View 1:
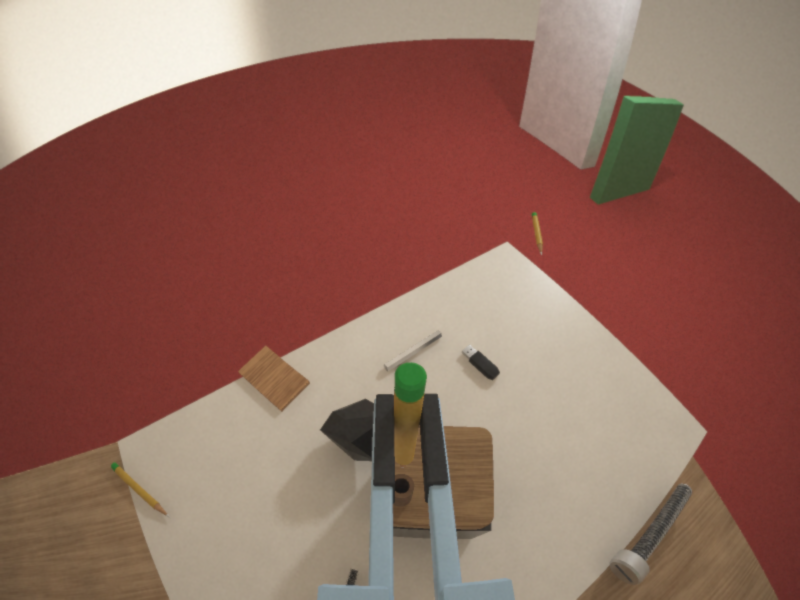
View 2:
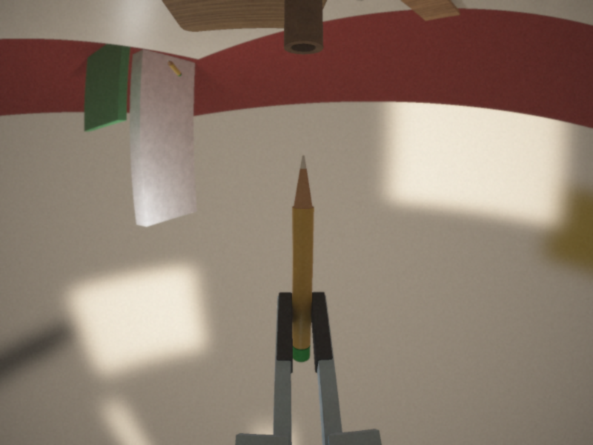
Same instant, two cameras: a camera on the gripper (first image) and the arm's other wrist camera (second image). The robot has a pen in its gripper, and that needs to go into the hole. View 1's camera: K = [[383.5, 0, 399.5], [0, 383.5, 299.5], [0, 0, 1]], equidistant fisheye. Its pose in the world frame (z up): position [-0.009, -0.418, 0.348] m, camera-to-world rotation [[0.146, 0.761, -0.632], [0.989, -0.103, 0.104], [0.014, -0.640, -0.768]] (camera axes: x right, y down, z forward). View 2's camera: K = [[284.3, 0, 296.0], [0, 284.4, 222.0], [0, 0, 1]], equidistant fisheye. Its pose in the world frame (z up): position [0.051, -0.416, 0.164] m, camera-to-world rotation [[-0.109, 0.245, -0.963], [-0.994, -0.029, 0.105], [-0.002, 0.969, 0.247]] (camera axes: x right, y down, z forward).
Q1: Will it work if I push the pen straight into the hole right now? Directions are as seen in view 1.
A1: Yes. It's lined up and straight, so guide it straight in.
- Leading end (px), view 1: [402, 467]
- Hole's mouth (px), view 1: [401, 485]
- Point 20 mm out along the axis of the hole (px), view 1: [401, 478]
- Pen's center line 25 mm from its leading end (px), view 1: [404, 452]
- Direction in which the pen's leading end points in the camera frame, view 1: [-0.02, 0.64, 0.77]
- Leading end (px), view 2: [303, 155]
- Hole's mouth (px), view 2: [303, 48]
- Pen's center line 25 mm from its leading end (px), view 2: [302, 219]
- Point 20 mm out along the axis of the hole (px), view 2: [303, 96]
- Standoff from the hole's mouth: 43 mm
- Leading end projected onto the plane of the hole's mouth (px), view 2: [303, 48]
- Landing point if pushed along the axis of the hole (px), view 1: [401, 485]

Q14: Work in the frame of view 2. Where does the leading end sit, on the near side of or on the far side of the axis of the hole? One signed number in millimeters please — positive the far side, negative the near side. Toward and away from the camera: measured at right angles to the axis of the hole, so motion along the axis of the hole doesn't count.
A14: 0
